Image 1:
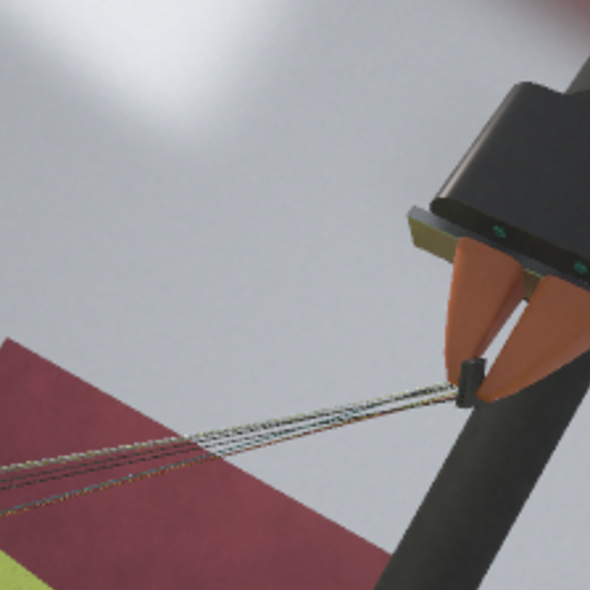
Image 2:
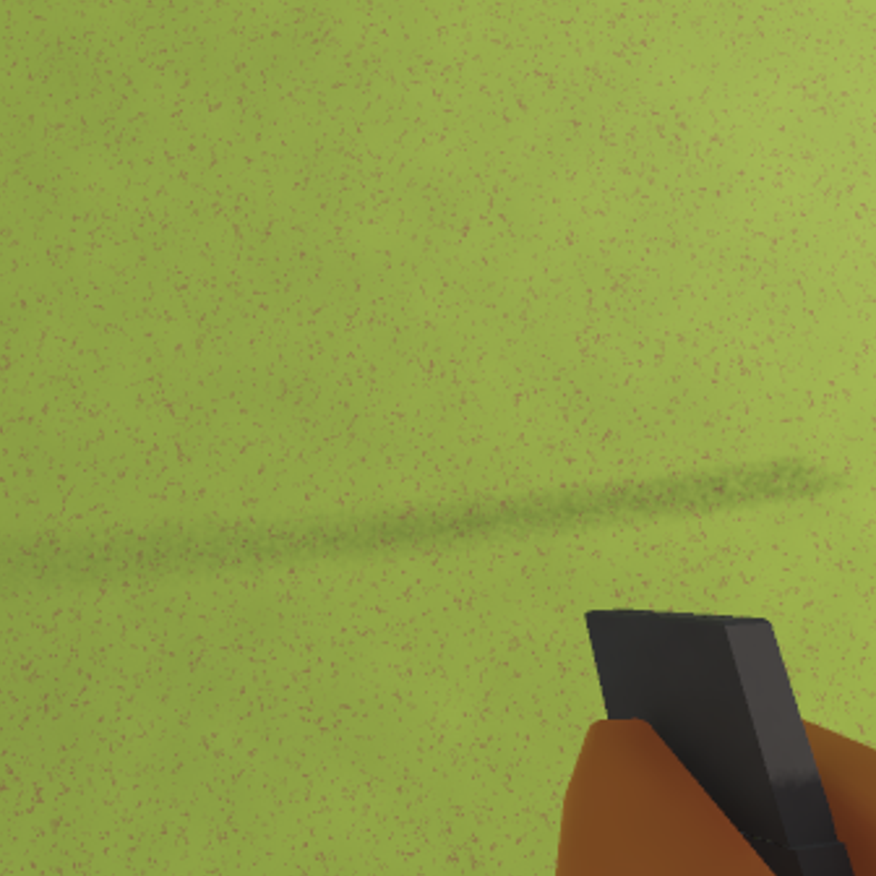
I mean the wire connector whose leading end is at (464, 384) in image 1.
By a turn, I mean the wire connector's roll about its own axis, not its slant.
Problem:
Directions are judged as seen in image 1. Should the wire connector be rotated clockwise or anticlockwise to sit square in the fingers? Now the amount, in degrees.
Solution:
14.8 degrees clockwise

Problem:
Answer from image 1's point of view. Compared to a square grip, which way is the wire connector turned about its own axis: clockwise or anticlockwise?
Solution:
Anticlockwise

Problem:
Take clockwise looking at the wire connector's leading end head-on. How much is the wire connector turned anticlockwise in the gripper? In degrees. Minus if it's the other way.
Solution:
14.8
